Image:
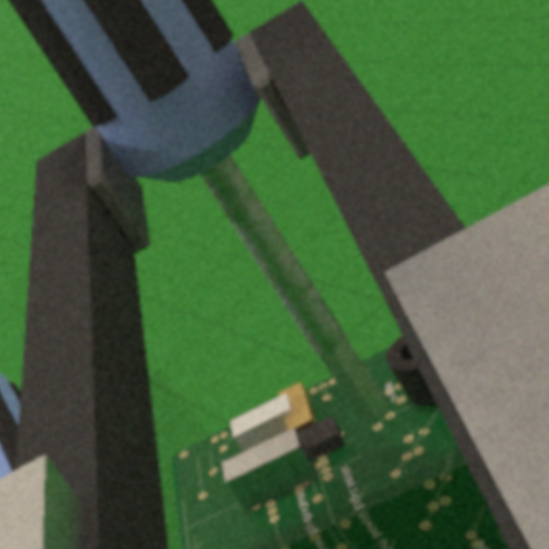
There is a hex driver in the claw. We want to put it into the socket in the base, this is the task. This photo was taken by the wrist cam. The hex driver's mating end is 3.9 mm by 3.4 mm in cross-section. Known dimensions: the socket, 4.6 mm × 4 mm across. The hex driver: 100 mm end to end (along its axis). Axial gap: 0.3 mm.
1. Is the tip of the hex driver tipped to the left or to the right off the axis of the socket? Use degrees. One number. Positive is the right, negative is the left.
1
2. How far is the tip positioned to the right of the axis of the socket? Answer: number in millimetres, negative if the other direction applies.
-7.8
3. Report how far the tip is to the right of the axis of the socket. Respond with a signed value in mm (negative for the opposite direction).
-7.8
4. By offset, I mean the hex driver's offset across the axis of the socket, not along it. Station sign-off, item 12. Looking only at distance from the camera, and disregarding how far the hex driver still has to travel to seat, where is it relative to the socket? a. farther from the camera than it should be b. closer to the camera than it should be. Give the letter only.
b
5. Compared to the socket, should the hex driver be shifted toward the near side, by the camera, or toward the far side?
Toward the far side, 8.0 mm.
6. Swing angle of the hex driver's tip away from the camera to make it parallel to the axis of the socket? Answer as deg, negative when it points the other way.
4
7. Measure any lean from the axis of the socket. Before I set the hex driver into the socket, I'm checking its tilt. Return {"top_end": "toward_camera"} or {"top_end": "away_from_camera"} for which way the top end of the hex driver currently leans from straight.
{"top_end": "away_from_camera"}
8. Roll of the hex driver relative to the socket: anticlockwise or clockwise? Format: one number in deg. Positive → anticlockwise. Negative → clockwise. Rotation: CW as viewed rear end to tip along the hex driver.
1
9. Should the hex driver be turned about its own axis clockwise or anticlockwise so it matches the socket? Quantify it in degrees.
Clockwise, 1°
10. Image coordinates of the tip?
x=375, y=412
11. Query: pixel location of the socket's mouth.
x=416, y=347
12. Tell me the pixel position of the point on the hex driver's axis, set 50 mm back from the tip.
x=138, y=45
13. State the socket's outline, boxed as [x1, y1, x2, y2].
[399, 335, 434, 359]
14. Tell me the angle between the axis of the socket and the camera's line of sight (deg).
58°
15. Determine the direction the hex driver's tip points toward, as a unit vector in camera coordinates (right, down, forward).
[0.56, 0.80, 0.22]
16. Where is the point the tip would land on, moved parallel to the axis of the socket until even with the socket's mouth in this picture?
x=376, y=414
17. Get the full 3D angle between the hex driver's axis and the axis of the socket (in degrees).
4°
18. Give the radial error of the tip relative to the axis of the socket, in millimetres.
11.2 mm
